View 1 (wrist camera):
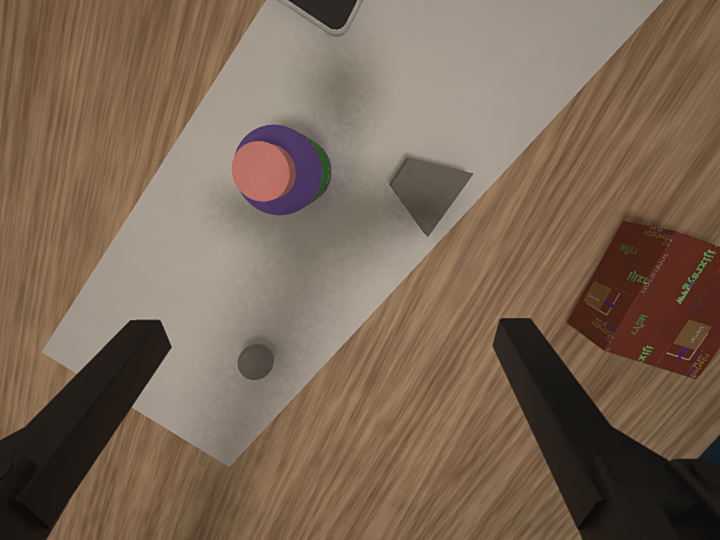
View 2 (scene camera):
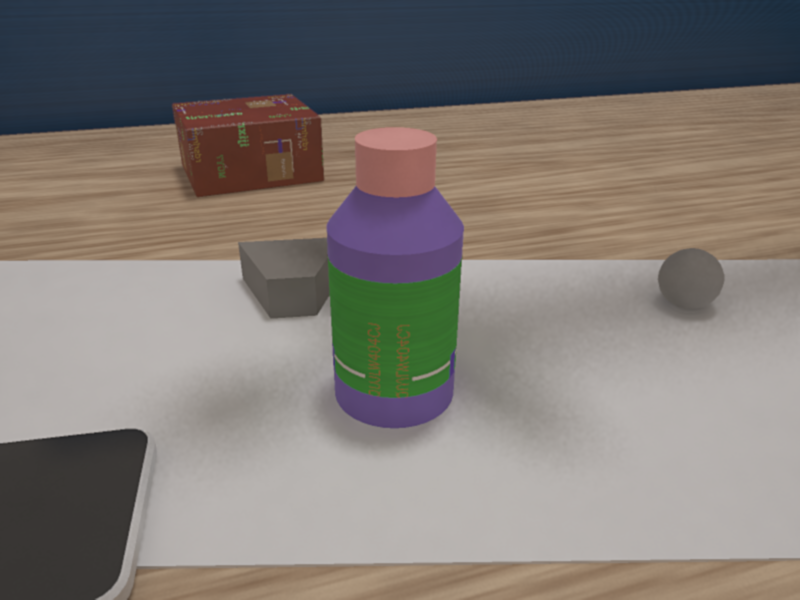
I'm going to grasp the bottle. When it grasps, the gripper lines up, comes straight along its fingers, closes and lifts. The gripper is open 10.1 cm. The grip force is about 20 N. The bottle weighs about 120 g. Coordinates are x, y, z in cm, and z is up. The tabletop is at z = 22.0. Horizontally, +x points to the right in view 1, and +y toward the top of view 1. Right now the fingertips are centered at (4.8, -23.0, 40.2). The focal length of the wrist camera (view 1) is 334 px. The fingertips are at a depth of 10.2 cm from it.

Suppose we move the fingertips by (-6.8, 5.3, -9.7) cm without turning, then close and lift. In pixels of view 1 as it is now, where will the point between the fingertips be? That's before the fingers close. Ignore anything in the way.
(219, 161)

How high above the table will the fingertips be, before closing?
8.5 cm

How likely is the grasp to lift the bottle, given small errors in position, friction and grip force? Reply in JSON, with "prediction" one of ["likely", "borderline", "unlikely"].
{"prediction": "borderline"}
